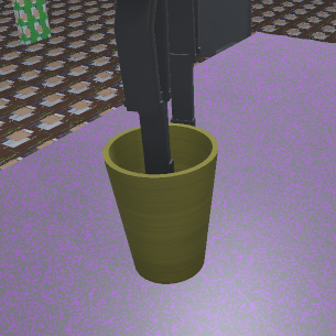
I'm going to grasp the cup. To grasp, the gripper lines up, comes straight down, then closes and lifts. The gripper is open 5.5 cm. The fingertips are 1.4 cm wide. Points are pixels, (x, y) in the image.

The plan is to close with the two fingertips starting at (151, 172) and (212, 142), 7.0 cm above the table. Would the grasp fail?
No
